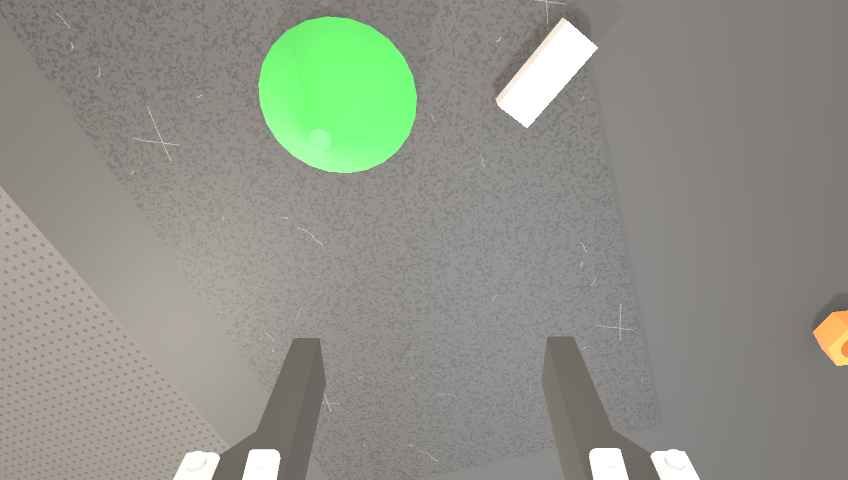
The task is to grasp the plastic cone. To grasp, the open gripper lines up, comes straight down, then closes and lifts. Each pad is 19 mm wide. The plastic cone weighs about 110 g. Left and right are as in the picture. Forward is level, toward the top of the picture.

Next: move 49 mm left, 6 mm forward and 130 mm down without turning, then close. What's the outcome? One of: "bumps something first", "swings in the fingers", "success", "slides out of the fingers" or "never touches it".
slides out of the fingers

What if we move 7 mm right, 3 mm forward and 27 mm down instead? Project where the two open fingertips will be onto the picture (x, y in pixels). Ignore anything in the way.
(354, 299) and (550, 298)
